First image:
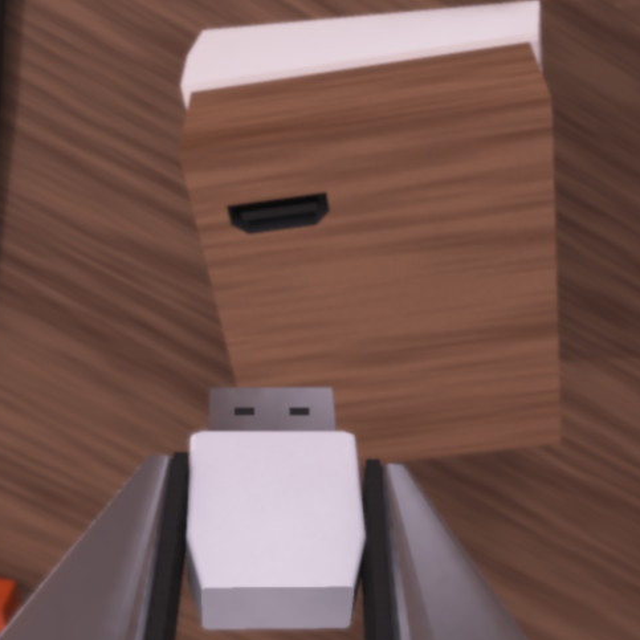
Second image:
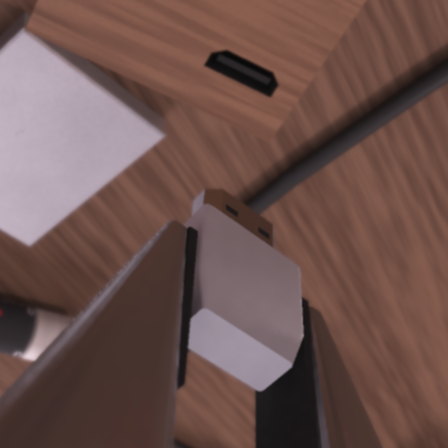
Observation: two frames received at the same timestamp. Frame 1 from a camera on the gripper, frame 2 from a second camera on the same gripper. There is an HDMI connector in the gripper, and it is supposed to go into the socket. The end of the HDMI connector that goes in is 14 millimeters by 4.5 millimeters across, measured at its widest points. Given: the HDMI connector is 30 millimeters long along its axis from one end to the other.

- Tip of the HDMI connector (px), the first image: (270, 400)
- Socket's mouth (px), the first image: (279, 214)
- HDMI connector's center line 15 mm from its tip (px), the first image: (273, 495)
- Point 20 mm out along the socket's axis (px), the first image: (275, 290)
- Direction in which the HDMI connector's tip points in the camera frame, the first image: [-0.04, -0.66, 0.75]
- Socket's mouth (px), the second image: (243, 71)
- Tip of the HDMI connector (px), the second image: (238, 215)
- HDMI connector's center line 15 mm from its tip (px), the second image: (236, 276)
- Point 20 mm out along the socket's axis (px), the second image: (242, 129)
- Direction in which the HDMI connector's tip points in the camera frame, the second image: [0.01, -0.56, 0.83]
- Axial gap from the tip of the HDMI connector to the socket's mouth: 44 mm
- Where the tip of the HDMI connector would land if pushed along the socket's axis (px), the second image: (242, 72)
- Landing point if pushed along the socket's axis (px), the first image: (279, 212)
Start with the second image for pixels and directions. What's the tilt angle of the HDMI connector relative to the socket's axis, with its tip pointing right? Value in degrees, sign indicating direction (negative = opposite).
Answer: 0
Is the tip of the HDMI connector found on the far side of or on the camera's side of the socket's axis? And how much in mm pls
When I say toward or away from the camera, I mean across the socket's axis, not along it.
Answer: 0 mm
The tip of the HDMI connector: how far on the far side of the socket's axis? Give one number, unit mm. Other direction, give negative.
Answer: 0
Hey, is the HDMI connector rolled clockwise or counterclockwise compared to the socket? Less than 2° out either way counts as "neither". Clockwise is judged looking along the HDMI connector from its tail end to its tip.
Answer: Clockwise
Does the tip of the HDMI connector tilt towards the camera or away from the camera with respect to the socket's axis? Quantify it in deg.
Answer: 4° away
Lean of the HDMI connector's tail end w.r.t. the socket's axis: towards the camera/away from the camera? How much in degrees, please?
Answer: 4° towards
